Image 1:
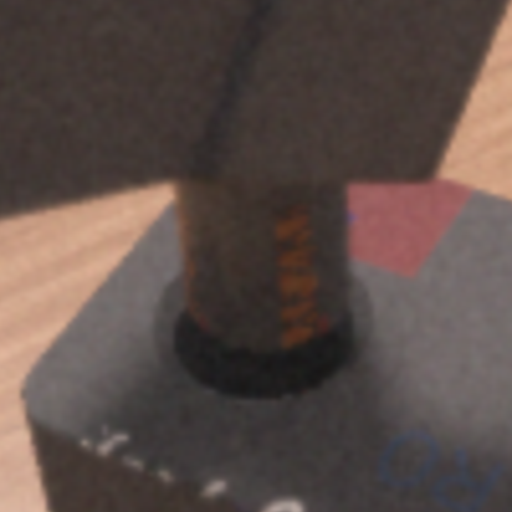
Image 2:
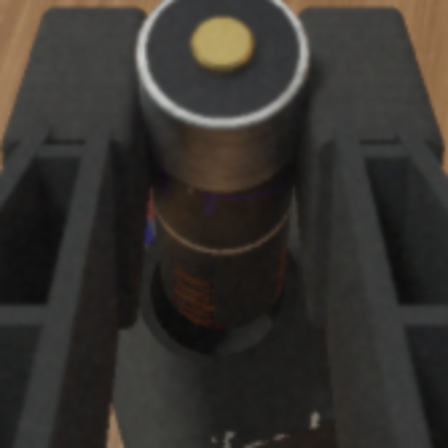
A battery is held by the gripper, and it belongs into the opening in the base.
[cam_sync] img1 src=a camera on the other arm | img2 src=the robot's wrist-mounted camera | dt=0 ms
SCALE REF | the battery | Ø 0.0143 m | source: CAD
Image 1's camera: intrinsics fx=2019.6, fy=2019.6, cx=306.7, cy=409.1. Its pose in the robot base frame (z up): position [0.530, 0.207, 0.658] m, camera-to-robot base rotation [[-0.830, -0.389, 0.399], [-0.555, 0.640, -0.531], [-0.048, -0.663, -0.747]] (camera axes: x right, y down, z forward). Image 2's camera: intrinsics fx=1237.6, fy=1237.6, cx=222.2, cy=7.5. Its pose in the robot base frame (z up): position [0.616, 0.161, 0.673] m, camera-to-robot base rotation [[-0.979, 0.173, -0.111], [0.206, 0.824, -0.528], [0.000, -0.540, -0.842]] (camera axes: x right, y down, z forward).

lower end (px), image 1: (269, 292)
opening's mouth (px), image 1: (262, 319)
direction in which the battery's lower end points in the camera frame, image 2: [0.00, 0.54, 0.84]
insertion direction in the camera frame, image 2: [0.00, 0.54, 0.84]
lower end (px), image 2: (222, 270)
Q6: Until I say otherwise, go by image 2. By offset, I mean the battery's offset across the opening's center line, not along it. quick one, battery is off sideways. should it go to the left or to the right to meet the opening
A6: to the left
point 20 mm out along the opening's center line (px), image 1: (246, 144)
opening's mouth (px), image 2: (217, 284)
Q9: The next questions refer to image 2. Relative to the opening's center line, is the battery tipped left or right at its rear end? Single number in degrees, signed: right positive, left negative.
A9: 0.0
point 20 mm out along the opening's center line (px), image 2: (216, 217)
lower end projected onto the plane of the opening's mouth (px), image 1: (271, 320)
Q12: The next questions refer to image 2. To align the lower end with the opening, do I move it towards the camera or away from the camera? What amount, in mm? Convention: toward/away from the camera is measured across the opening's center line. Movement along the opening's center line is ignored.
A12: 0.5 mm towards
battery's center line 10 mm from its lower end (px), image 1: (262, 206)
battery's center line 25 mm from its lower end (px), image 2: (222, 178)
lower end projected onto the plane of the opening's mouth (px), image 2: (222, 280)
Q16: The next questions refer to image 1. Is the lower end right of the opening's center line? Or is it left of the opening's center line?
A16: right
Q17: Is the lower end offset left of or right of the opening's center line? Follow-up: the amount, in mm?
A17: 0.8 mm right
